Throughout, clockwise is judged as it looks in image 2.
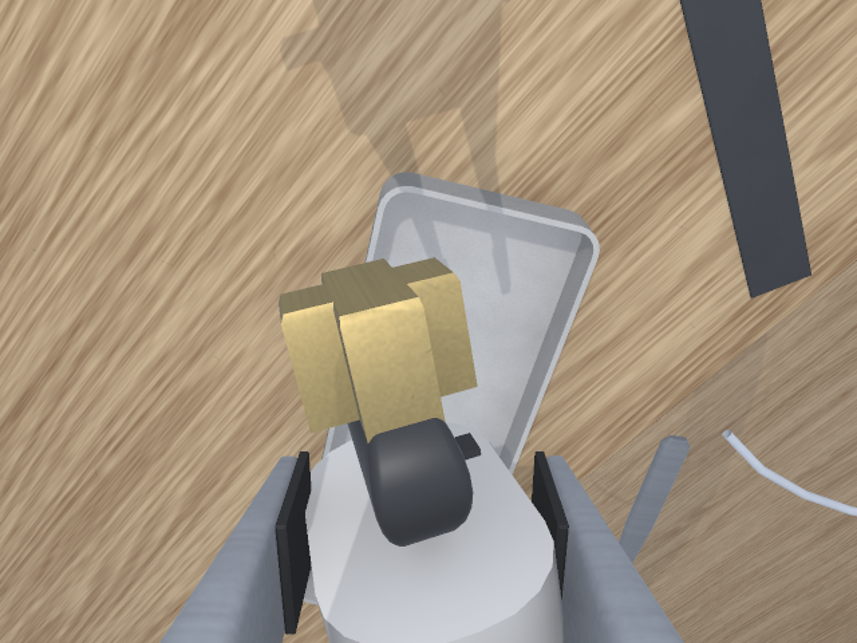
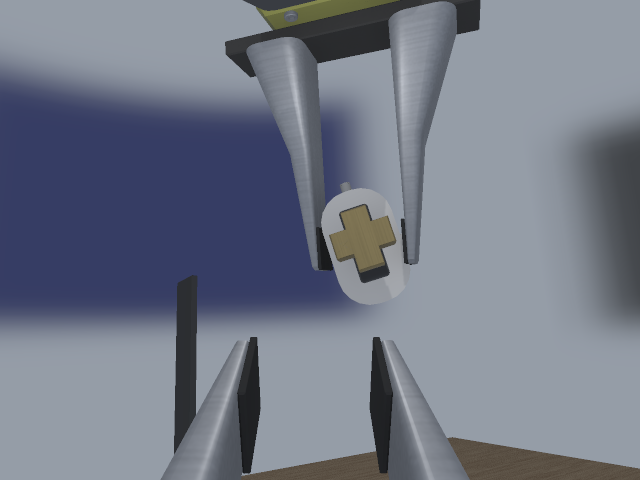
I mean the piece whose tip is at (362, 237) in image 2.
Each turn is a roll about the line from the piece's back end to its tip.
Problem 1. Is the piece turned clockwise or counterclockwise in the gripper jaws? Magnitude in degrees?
14° counterclockwise
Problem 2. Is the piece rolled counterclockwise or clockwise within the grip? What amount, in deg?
14° counterclockwise
